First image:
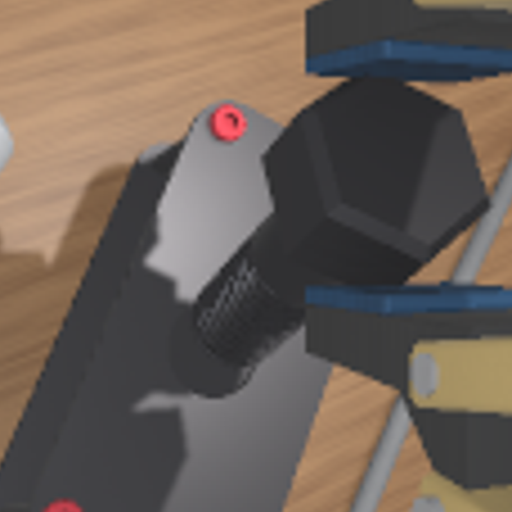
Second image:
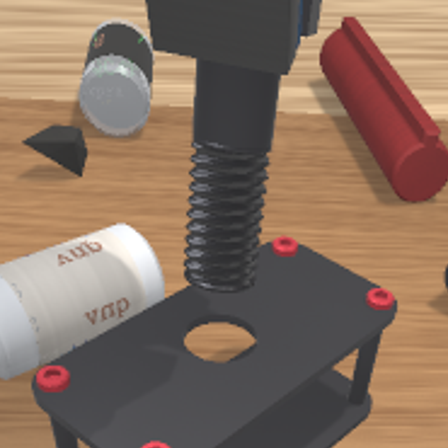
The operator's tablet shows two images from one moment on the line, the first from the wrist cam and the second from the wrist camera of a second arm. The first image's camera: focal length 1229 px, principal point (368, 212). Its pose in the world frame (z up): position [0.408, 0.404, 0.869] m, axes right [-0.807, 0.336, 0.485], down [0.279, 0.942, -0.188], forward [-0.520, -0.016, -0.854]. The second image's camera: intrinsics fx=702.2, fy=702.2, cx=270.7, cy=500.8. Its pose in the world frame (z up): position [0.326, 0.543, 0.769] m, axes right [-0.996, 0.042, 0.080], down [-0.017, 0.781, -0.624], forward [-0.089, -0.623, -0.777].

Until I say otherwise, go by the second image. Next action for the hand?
Swing the grasped part's back end 4° left and 14° closer to the camera, pivoting on its leading end. Move the grasped part 0.7 mm right and 3.2 mm closer to the camera. Then push it straight in.
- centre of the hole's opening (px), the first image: (214, 349)
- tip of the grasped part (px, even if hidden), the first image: (233, 324)
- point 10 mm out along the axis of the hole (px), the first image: (236, 343)
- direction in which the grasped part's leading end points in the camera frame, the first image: [-0.45, 0.43, 0.79]
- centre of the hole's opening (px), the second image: (220, 337)
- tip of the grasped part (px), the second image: (219, 279)
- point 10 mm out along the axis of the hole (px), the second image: (221, 300)
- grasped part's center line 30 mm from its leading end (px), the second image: (233, 125)
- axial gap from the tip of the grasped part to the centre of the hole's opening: 12.8 mm
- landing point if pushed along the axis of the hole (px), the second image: (217, 328)
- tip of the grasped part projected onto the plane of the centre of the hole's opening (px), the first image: (204, 333)
